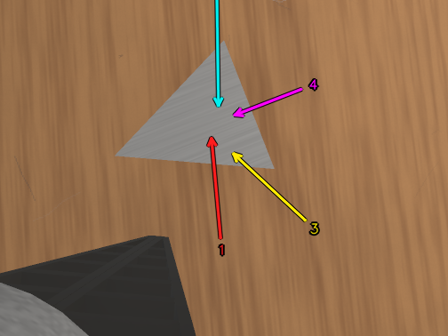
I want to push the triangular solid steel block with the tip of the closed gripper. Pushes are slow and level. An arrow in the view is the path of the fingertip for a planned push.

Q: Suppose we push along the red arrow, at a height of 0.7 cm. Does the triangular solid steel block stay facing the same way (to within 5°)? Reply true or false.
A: true
